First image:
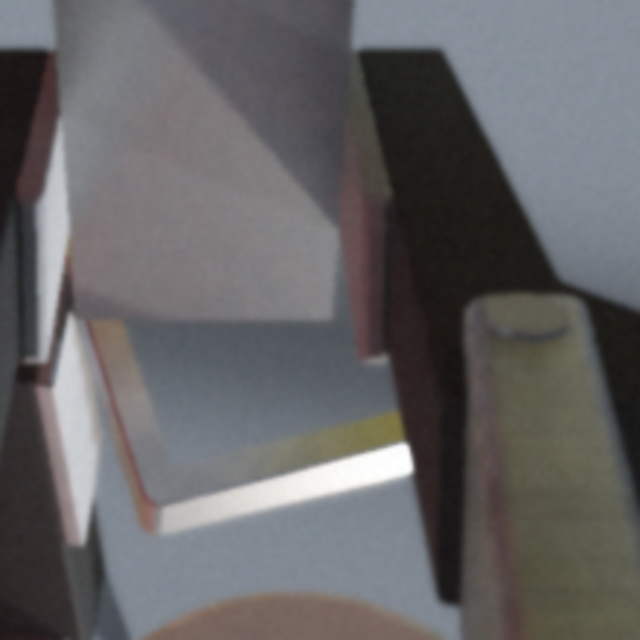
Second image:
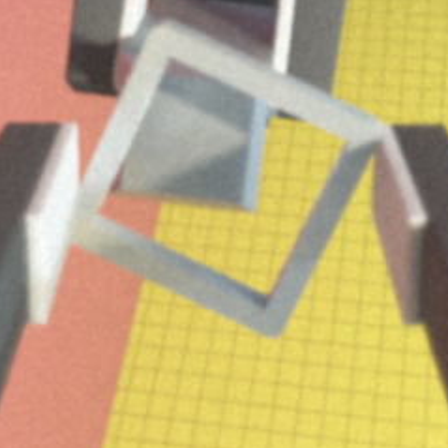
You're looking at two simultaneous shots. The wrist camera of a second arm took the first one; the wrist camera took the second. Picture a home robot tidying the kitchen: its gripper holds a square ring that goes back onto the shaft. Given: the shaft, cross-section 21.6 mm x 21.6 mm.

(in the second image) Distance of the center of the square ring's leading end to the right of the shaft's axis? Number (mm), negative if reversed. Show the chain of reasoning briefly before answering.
Leading end at (221, 173), shaft at (188, 138)
Gap along the axis ≈ 12.4 mm
Pushed straight on, it lands at (226, 142)
Its miss has a component of 38.3 px to the right
Scale that way ≈ 7.05 px/mm
Offset = 38.3 / 7.05 = 5.4 mm
Final answer: 5.4
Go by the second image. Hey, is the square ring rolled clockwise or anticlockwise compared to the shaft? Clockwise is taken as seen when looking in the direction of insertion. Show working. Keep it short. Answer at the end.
Across its leading end, its midline runs from (112, 121) to (331, 225)
Matched to the shaft, that would run from (103, 155) to (342, 191)
So it's rolled about 18° clockwise
Final answer: clockwise
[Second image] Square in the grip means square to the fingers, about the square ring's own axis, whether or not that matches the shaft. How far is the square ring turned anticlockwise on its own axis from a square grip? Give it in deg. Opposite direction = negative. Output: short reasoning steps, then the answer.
Across its leading end, its midline runs from (112, 121) to (331, 225)
Square in the fingers, that would run from (102, 168) to (343, 178)
So it's rolled about 24° clockwise
Final answer: -24
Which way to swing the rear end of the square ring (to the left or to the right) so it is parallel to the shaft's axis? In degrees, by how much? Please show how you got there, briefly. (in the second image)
Leading end at (221, 173)
10 mm back along its center line: (212, 199)
If it were straight, that would be at (216, 202)
The difference has a component of 5.1 px to the left
At about 8.12 px/mm, that's 5.1 / 8.12 = 0.6 mm
Its rear end leans asin(0.6 / 10) = 3° that way, so its leading end points to the right
Final answer: 3° right
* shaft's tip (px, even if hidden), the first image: (203, 233)
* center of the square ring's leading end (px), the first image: (262, 320)
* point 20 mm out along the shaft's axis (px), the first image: (203, 367)
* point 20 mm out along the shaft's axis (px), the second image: (174, 190)
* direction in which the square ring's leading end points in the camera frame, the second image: [0.10, -0.17, 0.98]
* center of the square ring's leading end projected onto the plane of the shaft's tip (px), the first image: (264, 234)
